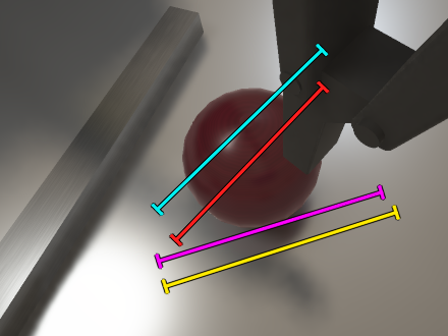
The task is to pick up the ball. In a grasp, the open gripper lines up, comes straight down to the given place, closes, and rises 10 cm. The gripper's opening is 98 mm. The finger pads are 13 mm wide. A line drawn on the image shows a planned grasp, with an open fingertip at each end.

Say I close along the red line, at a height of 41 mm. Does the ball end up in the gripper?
Yes.
